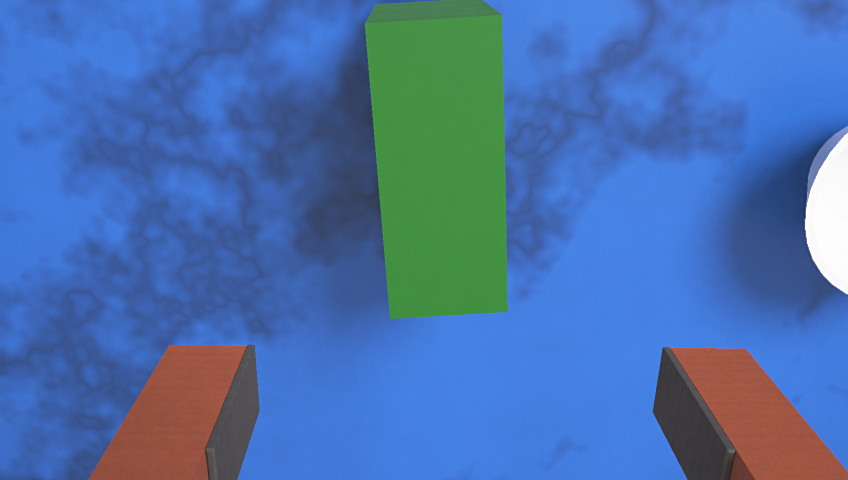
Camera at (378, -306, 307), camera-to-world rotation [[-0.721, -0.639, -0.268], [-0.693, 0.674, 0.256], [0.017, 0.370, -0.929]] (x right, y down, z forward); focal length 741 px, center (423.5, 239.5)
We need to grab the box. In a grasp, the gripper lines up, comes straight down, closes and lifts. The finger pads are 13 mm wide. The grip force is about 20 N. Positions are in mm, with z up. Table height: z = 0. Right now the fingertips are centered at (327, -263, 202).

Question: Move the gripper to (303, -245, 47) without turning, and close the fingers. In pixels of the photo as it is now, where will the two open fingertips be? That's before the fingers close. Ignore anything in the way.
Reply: (357, 220) and (533, 222)

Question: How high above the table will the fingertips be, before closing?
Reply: 47 mm

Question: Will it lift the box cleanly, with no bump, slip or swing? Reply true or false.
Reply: true

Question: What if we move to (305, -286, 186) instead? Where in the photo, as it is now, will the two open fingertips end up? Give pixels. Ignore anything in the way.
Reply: (445, 320) and (800, 322)

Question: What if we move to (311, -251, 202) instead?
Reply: (281, 473) and (658, 474)

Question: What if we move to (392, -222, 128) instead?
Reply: (3, 162) and (272, 165)
